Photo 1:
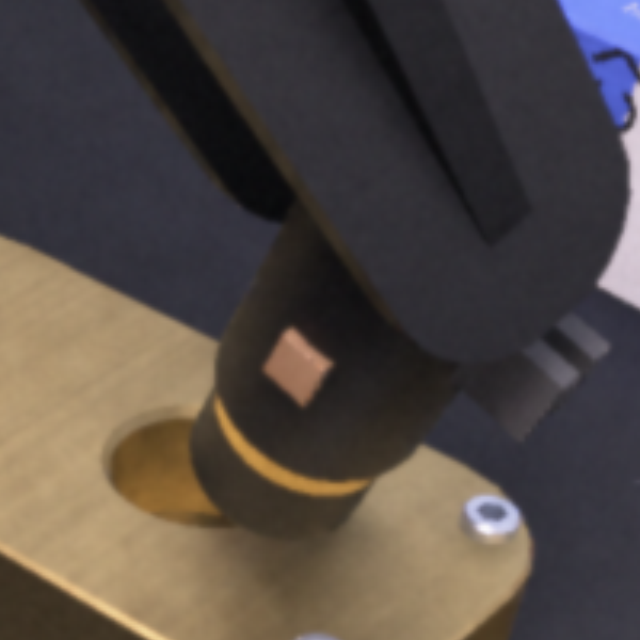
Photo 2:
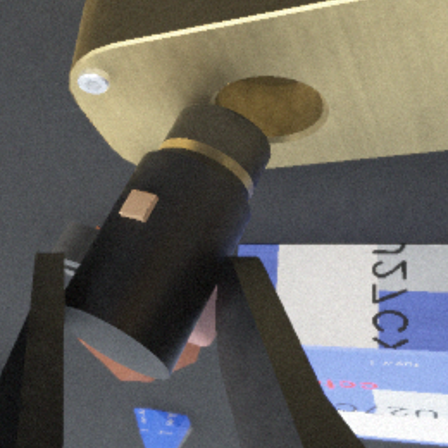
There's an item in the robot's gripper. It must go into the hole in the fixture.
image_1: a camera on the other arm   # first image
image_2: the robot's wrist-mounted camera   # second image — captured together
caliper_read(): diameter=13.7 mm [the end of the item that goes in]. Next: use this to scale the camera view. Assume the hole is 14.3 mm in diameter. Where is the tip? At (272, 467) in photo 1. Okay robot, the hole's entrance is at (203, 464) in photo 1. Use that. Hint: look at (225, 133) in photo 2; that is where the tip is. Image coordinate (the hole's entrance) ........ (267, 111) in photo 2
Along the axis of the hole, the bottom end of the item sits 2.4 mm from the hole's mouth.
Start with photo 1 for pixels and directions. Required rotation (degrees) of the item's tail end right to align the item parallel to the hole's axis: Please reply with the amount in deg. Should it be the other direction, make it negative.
-14.6

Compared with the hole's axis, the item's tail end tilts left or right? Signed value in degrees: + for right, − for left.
14.6

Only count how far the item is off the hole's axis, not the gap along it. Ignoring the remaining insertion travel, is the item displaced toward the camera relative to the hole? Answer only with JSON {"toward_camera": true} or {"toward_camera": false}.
{"toward_camera": true}

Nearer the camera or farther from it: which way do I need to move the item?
Farther from it.

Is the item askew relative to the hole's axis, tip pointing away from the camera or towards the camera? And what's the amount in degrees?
away, 14.2°

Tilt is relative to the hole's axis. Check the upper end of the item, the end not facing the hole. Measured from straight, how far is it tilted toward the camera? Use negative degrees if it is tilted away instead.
14.2°
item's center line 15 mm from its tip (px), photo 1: (355, 335)
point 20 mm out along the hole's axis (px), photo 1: (241, 224)
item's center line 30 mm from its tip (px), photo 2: (123, 320)
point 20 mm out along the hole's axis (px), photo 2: (258, 244)
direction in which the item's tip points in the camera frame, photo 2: [0.50, -0.80, 0.34]
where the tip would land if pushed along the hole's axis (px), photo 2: (226, 119)
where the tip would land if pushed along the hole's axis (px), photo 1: (267, 494)
